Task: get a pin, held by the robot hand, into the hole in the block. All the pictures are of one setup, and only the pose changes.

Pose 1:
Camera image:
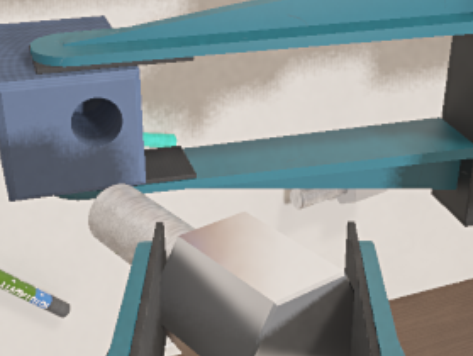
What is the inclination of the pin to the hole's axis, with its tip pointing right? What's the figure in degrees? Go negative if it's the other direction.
-19
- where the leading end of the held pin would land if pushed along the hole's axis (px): (76, 121)
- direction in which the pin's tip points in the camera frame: [-0.62, -0.41, 0.67]

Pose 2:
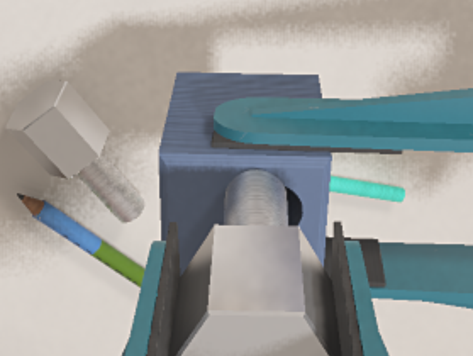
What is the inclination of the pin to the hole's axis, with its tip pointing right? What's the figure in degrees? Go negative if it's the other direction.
0
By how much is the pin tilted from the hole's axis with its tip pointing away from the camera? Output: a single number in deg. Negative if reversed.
0
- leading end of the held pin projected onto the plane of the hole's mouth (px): (255, 194)
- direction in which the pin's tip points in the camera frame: [0.02, -0.53, 0.85]

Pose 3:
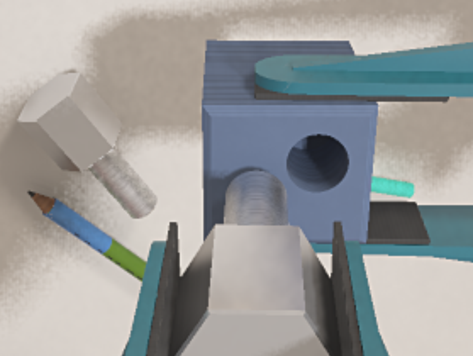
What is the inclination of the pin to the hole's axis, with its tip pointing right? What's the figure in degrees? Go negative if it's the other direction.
2
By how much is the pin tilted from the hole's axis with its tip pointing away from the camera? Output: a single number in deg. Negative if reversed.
-2
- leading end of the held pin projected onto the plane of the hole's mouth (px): (256, 191)
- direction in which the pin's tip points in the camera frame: [0.02, -0.53, 0.85]

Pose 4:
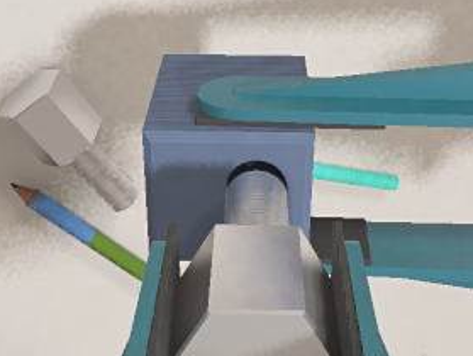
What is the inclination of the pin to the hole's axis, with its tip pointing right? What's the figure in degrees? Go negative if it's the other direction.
0
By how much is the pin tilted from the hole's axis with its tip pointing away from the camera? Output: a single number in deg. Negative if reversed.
0
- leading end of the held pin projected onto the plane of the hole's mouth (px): (256, 188)
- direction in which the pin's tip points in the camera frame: [0.02, -0.53, 0.85]

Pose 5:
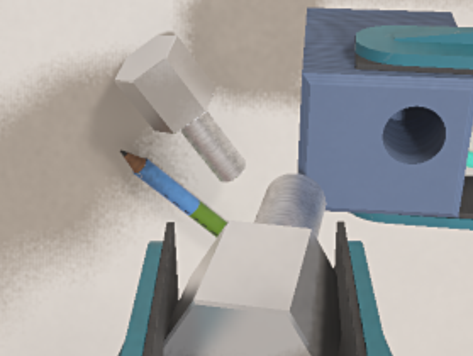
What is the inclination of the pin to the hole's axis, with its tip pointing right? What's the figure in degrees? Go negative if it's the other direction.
6
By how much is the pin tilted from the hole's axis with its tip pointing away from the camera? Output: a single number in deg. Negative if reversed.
1
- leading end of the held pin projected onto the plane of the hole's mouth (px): (297, 180)
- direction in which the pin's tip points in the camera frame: [0.20, -0.51, 0.84]

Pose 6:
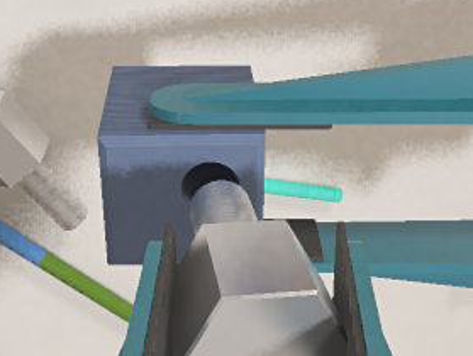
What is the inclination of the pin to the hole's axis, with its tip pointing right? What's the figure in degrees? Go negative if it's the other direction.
-5
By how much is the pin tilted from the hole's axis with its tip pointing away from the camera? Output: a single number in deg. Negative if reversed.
2
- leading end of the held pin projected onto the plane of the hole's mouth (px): (218, 188)
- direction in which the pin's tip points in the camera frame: [-0.14, -0.46, 0.88]
